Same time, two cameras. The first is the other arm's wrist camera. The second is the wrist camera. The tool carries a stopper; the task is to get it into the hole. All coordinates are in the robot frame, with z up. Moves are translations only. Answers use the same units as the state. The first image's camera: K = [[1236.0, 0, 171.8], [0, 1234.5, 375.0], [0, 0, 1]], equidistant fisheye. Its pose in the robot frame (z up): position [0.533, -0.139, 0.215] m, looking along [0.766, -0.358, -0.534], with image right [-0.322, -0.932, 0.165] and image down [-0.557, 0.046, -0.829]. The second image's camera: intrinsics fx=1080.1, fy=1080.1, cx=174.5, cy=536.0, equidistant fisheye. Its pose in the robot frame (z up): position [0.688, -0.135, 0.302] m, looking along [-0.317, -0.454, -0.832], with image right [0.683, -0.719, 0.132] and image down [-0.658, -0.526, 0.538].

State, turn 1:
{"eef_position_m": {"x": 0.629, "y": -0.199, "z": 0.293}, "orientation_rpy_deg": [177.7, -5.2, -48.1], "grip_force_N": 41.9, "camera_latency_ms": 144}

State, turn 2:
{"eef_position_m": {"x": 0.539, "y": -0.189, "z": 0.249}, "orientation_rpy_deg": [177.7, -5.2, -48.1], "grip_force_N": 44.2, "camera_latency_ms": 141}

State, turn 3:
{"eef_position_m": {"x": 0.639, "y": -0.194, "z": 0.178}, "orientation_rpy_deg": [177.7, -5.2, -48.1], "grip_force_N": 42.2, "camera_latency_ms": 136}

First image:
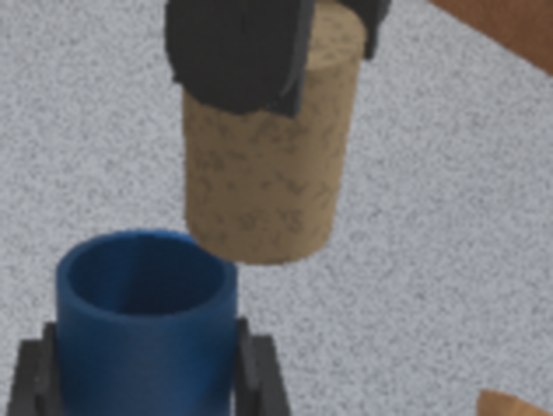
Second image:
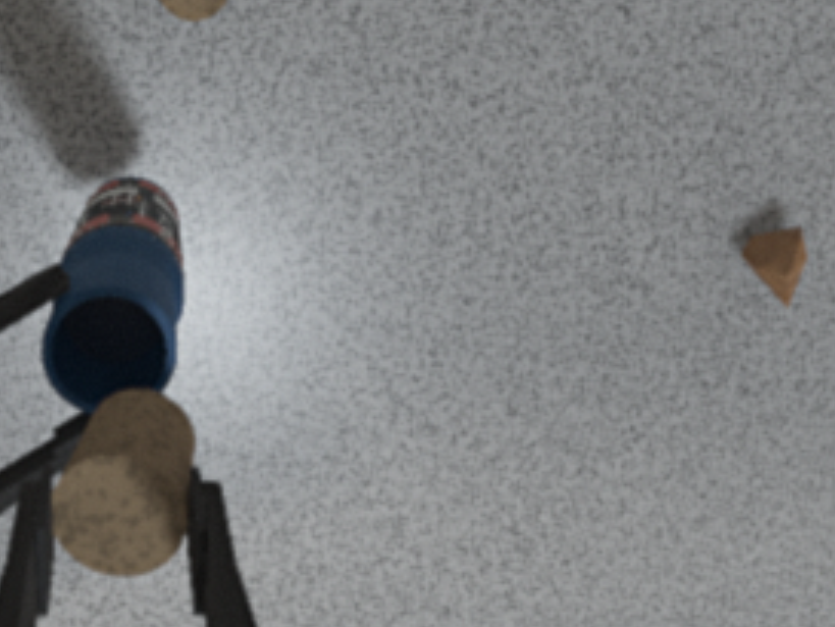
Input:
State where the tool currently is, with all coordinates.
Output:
{"x": 0.639, "y": -0.194, "z": 0.178}
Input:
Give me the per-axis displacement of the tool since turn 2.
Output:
{"x": 0.100, "y": -0.005, "z": -0.071}
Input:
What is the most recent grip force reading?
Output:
42.2 N
